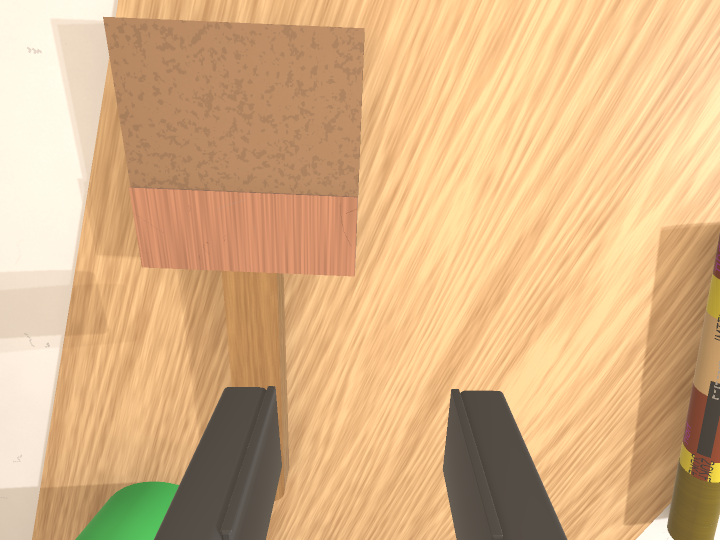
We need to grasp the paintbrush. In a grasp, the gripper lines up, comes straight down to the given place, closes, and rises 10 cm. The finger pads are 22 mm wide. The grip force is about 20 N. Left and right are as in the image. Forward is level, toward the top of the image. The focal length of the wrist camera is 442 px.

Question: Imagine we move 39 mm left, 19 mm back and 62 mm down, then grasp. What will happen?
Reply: It's held firmly, and lifts cleanly.
